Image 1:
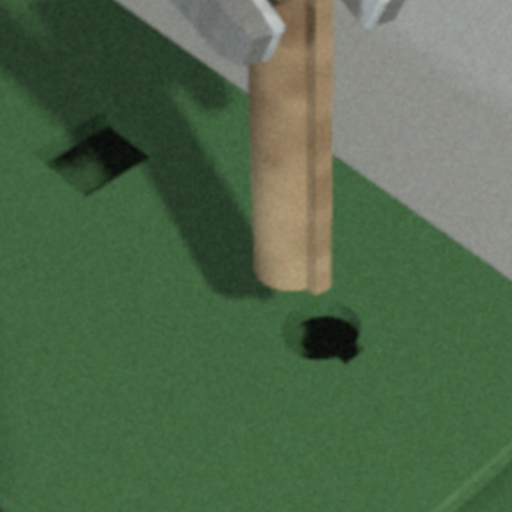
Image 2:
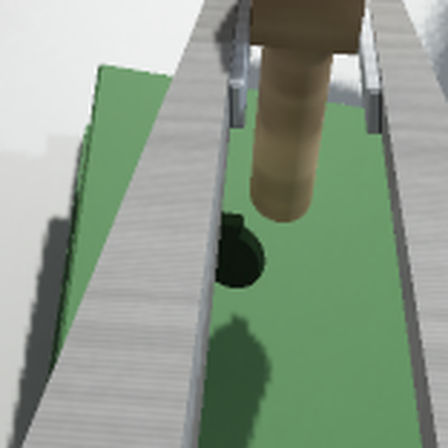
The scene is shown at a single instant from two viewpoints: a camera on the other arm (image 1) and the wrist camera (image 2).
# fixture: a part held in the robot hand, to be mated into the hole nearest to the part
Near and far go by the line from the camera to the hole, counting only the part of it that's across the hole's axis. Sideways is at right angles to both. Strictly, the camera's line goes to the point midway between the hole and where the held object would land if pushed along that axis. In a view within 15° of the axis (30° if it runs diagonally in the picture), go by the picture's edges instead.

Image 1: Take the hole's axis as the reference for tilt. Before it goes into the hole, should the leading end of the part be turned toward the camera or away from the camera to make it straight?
away
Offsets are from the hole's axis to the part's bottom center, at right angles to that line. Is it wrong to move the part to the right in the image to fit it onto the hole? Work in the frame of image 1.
No
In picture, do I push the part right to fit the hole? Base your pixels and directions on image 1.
Yes
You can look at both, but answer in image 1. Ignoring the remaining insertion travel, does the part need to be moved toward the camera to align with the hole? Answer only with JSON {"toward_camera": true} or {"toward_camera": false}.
{"toward_camera": false}
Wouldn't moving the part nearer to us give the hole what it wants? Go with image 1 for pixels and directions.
No
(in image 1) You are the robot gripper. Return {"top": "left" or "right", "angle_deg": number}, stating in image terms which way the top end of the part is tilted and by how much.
{"top": "right", "angle_deg": 5.6}
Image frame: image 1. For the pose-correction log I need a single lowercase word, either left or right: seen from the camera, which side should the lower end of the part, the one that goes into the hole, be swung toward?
right
